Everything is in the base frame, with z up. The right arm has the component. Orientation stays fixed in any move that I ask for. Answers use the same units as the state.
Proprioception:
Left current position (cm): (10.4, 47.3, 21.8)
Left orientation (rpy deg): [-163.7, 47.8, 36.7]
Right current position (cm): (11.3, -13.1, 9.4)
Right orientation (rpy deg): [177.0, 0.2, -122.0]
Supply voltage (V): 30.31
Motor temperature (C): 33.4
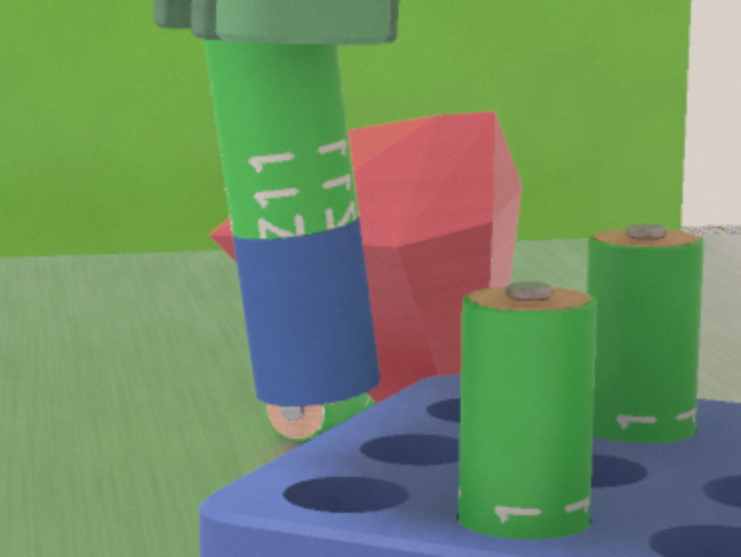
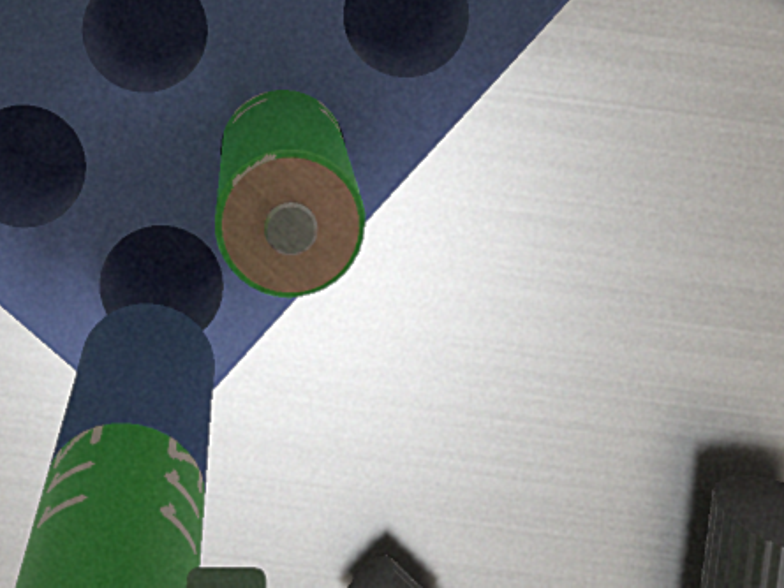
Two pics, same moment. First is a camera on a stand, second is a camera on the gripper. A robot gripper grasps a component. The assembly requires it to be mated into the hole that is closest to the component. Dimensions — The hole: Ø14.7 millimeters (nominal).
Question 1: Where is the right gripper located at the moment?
(11.3, -13.1, 9.4)
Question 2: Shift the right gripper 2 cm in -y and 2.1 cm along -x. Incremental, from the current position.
(-2.1, -2.0, 0.0)
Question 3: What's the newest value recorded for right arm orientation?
[177.0, 0.2, -122.0]
